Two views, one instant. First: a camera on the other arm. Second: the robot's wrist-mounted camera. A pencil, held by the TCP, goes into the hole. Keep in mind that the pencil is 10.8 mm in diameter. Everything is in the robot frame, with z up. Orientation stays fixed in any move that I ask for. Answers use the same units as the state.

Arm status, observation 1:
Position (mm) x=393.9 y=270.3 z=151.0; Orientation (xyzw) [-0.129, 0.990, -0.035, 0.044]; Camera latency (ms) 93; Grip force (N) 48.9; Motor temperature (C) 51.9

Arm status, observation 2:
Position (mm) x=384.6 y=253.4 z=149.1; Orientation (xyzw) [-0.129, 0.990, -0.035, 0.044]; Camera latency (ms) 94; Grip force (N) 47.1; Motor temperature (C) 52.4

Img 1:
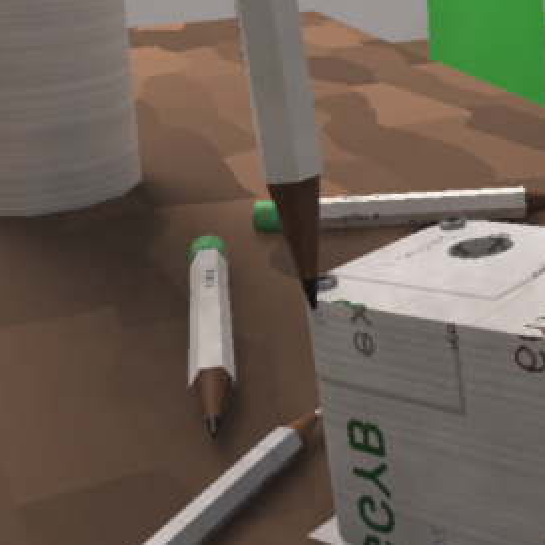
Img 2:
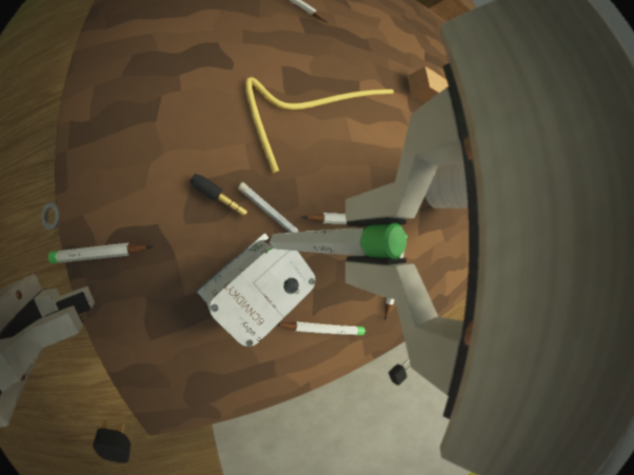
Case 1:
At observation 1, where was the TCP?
x=393.9 y=270.3 z=151.0
